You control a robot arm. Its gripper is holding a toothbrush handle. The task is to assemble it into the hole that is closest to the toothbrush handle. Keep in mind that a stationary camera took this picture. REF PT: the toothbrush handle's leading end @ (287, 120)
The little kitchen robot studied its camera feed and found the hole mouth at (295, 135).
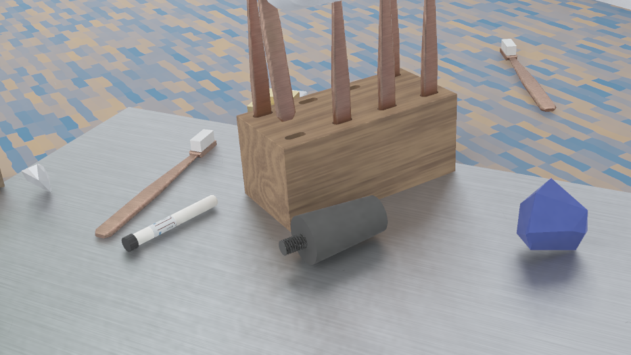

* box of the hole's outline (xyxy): [284, 132, 305, 139]
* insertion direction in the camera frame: [0.06, 0.88, 0.47]
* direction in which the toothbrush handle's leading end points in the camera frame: [0.15, 0.93, 0.33]
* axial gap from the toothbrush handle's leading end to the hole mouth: 8.2 mm
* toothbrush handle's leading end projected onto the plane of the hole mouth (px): (288, 131)
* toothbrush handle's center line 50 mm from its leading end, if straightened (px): (281, 45)

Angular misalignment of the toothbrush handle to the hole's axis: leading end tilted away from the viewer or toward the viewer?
toward

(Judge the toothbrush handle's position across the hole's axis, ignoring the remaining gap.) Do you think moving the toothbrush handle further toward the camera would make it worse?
No

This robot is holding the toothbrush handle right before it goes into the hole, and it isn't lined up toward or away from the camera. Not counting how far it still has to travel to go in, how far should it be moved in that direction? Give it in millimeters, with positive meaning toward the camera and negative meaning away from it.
+7.0 mm

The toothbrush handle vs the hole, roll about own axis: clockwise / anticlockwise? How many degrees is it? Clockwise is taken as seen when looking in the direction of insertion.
clockwise, 2.4°

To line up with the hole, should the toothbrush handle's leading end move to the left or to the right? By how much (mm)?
right, 4.2 mm

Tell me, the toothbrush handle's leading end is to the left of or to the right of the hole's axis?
left

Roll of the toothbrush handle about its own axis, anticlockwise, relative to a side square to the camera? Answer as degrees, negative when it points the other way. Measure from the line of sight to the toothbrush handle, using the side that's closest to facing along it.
23.9
